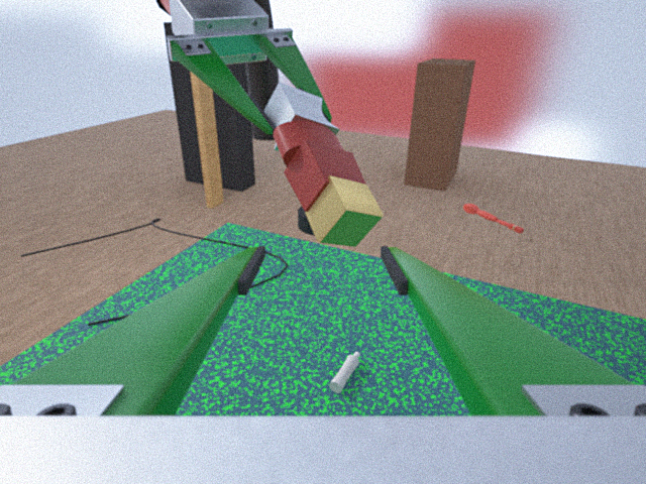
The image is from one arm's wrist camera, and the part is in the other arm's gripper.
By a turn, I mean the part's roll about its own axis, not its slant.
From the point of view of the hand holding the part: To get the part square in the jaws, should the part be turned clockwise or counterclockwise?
clockwise
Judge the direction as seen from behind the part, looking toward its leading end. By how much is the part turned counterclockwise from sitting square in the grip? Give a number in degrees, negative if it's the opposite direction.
23
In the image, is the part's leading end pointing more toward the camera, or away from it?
toward
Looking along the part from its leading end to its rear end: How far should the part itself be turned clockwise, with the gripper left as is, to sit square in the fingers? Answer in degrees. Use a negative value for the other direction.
-23
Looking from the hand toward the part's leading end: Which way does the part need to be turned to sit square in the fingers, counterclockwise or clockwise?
clockwise
